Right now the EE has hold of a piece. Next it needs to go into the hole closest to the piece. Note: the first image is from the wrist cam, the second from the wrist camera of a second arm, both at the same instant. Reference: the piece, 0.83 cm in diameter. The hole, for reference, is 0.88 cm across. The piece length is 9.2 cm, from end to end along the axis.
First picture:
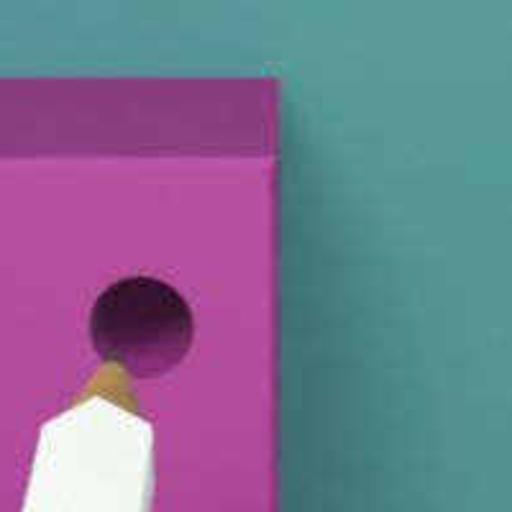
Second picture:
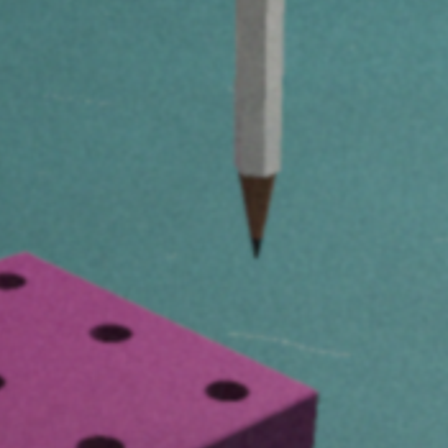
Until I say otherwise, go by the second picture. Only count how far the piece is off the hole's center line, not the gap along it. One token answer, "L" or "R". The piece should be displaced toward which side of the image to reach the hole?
L

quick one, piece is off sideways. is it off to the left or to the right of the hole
to the right

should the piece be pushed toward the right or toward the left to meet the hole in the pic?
toward the left

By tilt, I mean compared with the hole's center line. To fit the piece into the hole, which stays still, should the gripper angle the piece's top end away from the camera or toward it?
Angle the top end 3 degrees away from the camera.

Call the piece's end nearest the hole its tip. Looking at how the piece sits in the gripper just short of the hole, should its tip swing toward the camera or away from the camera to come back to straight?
Its tip should swing 3° toward the camera.

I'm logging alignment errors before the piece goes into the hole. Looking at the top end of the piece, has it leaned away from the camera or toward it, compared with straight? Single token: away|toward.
toward

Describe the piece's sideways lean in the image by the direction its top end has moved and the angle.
Left, 3°

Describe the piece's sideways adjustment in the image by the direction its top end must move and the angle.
Right, 3°

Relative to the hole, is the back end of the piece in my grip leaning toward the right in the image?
No

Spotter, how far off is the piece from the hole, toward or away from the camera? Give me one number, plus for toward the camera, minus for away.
-4.5 mm
